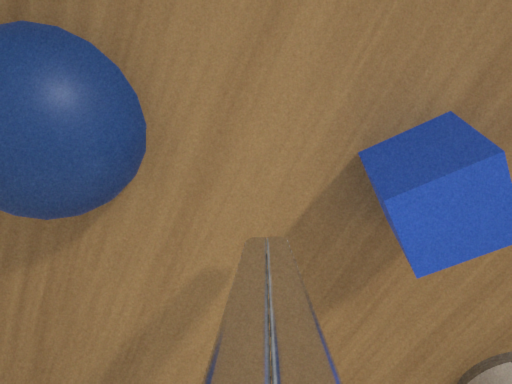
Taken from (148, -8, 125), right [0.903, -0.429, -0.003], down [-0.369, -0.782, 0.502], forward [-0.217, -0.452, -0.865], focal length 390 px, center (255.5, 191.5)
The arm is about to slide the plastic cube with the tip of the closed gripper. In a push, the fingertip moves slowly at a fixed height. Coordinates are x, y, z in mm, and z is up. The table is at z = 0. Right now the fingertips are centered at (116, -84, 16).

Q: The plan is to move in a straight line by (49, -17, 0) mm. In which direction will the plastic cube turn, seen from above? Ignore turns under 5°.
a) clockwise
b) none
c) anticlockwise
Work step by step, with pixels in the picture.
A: The push goes from (266, 240) to (419, 226).
In the picture, it goes mostly right.
The center of mass is at (434, 192).
The push's line passes below the center of mass.
Pushing right, below the center of mass, turns it counterclockwise.
Answer: c

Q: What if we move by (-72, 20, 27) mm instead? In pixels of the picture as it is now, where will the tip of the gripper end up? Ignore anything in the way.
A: (26, 326)

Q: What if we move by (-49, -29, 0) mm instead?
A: (186, 333)

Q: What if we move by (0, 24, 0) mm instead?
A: (235, 186)

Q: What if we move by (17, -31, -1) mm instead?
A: (342, 283)
